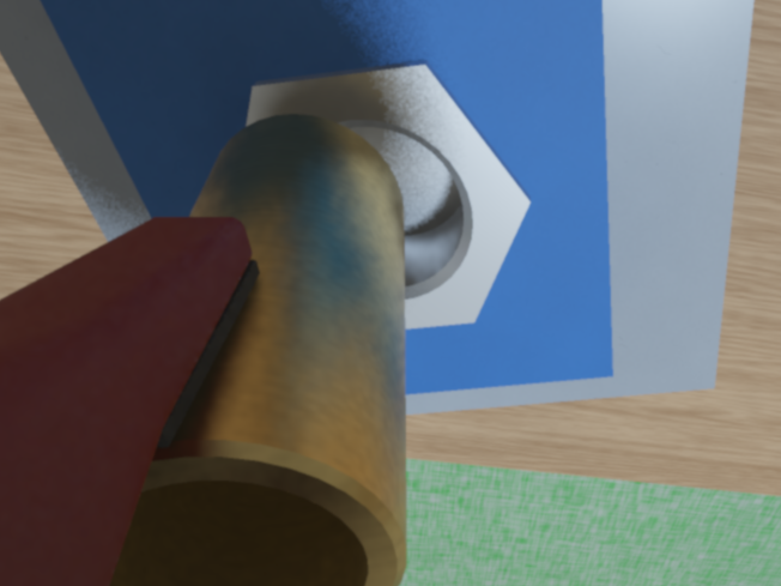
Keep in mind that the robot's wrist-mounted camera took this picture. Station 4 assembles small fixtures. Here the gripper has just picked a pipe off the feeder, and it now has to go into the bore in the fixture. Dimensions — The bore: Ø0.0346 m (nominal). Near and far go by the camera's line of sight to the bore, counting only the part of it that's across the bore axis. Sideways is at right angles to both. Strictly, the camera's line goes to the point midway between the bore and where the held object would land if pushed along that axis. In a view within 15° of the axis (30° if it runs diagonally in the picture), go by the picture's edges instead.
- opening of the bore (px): (377, 219)
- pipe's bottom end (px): (310, 210)
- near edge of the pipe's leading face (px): (341, 124)
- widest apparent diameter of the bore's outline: 181 px
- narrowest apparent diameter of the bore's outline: 154 px
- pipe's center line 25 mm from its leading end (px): (295, 283)
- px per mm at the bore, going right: 5.2
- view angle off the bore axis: 28.4 deg
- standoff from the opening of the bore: 12 mm
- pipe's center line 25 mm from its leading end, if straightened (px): (274, 284)
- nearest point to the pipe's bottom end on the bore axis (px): (367, 248)
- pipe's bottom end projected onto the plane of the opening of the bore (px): (324, 182)
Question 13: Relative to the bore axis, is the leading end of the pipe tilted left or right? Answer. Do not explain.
left
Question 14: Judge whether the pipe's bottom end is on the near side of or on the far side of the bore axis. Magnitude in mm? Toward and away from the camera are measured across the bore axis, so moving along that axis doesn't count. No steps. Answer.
2 mm to the near side
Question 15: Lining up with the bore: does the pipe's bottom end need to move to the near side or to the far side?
far side
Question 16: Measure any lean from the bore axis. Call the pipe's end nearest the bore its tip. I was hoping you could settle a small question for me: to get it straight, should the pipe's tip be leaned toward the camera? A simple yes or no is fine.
Yes
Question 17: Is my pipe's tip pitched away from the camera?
Yes.
